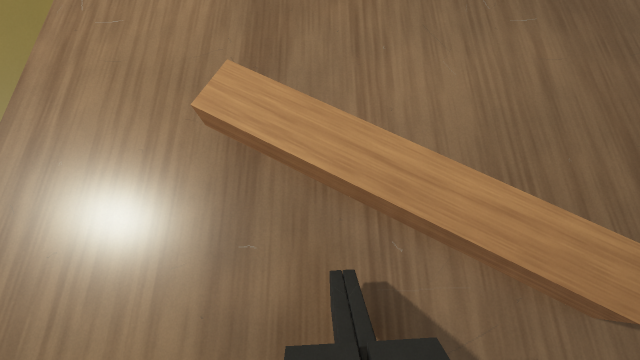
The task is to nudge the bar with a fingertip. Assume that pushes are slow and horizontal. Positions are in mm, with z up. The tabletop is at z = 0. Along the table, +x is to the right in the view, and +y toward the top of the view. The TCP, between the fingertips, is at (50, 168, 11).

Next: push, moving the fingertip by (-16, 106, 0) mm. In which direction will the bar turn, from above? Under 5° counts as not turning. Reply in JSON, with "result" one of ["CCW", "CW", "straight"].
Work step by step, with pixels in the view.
The push goes from (342, 288) to (302, 51).
In the view, it goes mostly up.
The center of mass is at (393, 177).
The push's line passes left of the center of mass.
Pushing up, left of the center of mass, turns it clockwise.
Answer: {"result": "CW"}

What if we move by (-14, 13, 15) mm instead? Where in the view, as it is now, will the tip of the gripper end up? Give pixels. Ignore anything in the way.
(299, 244)

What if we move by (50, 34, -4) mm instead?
(464, 196)
